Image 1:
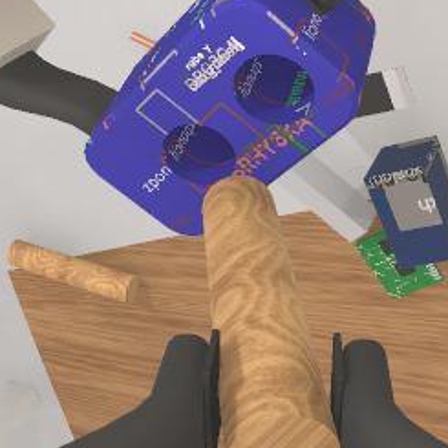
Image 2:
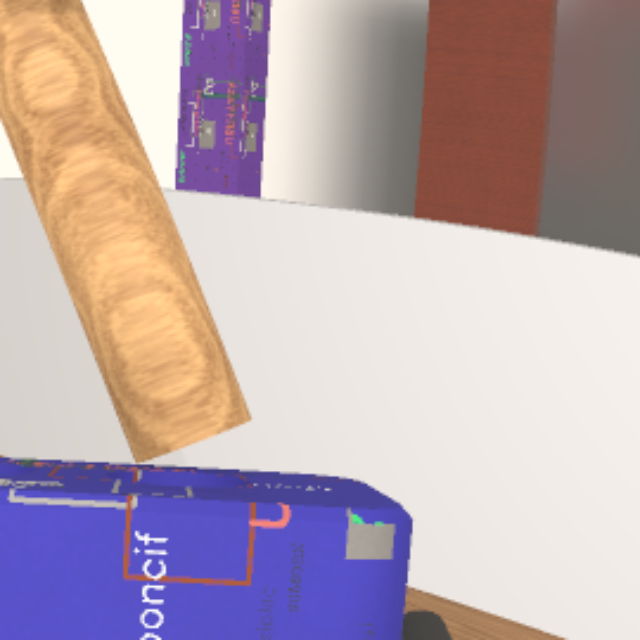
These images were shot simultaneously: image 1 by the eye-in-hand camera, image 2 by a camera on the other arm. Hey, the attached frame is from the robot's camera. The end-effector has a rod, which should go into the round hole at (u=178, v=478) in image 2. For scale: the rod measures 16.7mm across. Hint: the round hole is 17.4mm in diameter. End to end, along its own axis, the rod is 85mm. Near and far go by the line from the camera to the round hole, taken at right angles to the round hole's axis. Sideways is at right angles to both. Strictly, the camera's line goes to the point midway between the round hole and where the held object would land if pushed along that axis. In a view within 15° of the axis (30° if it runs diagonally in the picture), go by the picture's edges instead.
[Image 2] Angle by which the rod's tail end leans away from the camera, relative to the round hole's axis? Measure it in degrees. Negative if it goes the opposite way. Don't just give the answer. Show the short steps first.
If it were straight, the rod would be seen about 86° from end-on
It's seen about 88° from end-on
Its tail end leans 88 - 86 = 2° away from the camera, so its tip points towards the camera
=> 2
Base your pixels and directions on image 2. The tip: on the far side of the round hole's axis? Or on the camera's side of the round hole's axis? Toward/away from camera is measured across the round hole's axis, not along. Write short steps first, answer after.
Image 2: tip at [193, 441], round hole at [178, 478]
Image 1: tip at [238, 208], round hole at [198, 155]
Let g be the gap along the axis, d the offset away from image 2's camera, and s the offset to the right in image 2
s ≈ 1.7 mm
In image 2 it looks 5.0 mm out along the axis: 0.99 g + 0.1 d = 5.0
In image 1 it looks 13.3 mm across the axis (right is positive): 0.94 d - 0.35 s = 13.3
Solving: g = 3.6 mm, d = 14.8 mm
=> Far side
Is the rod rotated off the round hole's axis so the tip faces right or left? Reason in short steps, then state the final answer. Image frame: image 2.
Tip at [193, 441]
50 mm back along its center line: [59, 104]
If it were straight, that would be at [211, 75]
The difference has a component of 151.2 px left
At about 7.39 px/mm, that's 151.2 / 7.39 = 20.5 mm
Its tail end leans asin(20.5 / 50) = 24° that way, so its tip points right
=> Right
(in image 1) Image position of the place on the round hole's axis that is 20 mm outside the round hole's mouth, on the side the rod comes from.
[173, 212]
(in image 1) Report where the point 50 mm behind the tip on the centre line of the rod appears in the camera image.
[259, 328]
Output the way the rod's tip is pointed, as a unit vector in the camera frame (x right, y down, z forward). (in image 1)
[-0.12, -0.53, 0.84]
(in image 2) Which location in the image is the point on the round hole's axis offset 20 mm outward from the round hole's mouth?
[187, 312]
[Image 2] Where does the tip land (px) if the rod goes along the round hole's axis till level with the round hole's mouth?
[192, 467]
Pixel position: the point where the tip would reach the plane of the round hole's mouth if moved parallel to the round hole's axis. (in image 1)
[242, 198]
